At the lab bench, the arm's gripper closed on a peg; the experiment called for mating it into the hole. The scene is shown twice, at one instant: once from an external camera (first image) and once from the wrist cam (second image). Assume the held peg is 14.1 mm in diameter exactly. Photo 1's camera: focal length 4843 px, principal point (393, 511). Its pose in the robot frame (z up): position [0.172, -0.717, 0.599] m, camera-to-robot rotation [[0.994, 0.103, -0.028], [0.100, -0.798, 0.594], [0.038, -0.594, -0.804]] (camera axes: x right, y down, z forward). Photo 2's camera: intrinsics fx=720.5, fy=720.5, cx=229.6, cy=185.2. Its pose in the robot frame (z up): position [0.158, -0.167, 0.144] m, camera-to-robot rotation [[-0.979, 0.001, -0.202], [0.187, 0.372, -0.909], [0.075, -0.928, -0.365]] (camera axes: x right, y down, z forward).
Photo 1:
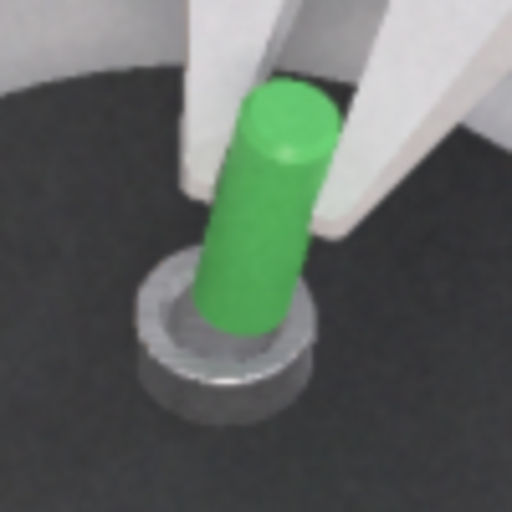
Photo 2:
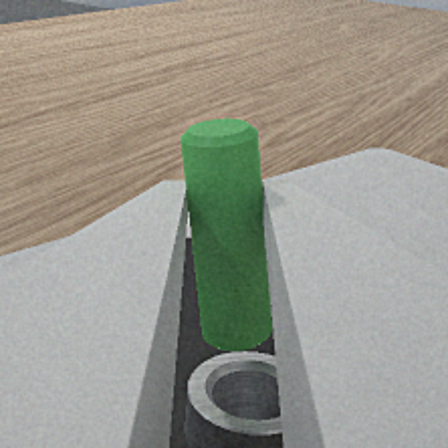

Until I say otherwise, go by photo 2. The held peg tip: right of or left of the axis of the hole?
left
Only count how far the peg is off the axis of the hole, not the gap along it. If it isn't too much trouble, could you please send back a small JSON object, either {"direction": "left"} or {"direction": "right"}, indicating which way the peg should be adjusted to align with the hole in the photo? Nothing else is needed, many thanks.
{"direction": "right"}
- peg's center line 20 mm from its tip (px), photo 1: (262, 218)
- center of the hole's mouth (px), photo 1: (224, 310)
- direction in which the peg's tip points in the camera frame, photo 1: [-0.19, 0.54, 0.82]
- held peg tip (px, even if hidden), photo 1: (239, 301)
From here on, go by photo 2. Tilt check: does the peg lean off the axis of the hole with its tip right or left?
right
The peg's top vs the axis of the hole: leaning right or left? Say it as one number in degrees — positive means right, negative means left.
-9
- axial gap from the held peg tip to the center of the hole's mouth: 9.0 mm
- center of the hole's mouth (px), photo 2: (252, 388)
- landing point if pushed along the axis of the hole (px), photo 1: (238, 340)
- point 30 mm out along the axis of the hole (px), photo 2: (266, 254)
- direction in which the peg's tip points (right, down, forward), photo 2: [0.08, 0.93, 0.36]
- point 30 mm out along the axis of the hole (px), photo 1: (226, 175)
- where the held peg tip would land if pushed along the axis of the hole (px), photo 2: (234, 373)
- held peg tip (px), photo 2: (237, 336)
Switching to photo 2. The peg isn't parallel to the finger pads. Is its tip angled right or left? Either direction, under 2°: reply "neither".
right
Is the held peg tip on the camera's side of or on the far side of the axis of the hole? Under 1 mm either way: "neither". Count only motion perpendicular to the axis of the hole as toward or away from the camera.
far side
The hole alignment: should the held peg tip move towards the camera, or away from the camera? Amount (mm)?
4.3 mm towards
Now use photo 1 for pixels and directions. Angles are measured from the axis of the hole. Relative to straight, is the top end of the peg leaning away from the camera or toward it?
It leans 3 degrees toward the camera.
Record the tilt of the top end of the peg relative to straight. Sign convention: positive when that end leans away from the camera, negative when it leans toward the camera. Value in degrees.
-3°
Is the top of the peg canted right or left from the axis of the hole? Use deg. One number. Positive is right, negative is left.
8
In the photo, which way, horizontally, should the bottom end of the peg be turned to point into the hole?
Right
